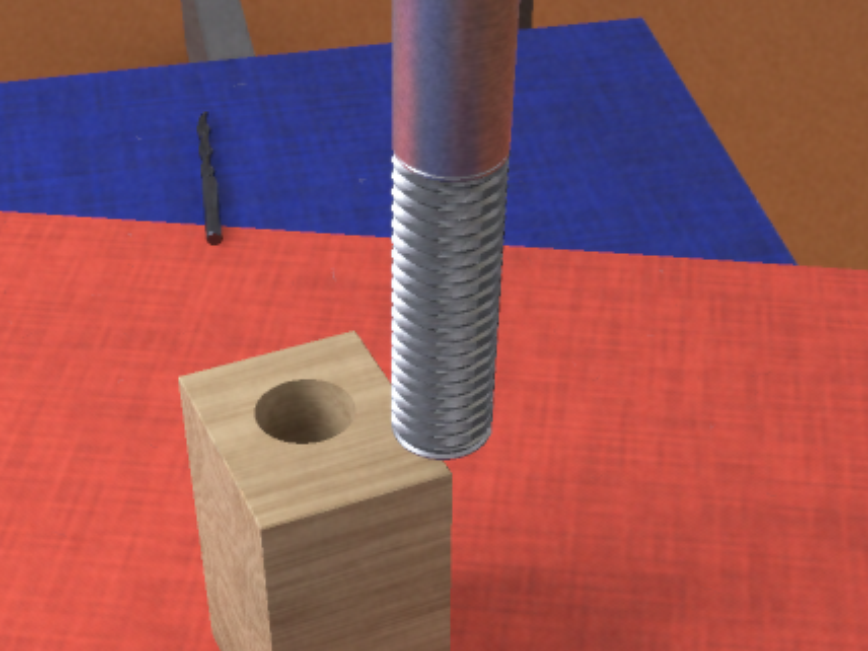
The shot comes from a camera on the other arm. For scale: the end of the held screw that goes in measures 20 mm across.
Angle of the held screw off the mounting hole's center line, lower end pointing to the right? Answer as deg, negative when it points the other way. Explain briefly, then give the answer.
Lower end at [441, 427]
50 mm back along its center line: [448, 211]
If it were straight, that would be at [443, 202]
The difference has a component of 4.6 px to the right
At about 5.85 px/mm, that's 4.6 / 5.85 = 0.8 mm
Its back end leans asin(0.8 / 50) = 1° that way, so its lower end points to the left
Answer: -1

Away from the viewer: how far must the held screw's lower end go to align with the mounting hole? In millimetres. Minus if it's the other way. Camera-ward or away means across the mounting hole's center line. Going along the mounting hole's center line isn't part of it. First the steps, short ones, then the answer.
Lower end at [441, 427], mounting hole at [305, 410]
Gap along the axis ≈ 9.3 mm
Pushed straight in, it lands at [441, 463]
Its miss has a component of 56.8 px toward the viewer
Scale that way ≈ 3.24 px/mm
Offset = 56.8 / 3.24 = 17.5 mm
Answer: 17.5

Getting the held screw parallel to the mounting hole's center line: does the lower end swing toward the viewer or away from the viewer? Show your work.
If it were straight, the held screw would be seen about 50° from end-on
It's seen about 47° from end-on
Its back end leans 50 - 47 = 3° toward the viewer, so its lower end points away from the viewer
Answer: toward

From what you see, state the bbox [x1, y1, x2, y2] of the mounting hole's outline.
[254, 379, 355, 443]

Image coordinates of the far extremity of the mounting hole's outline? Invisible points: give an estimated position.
[305, 379]

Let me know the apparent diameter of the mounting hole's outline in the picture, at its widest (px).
101

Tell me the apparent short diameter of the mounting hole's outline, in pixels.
64

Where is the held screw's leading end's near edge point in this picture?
[443, 460]

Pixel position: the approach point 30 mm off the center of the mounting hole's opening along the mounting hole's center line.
[297, 288]

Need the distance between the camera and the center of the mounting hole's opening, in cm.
34.3 cm

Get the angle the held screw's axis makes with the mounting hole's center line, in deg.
3
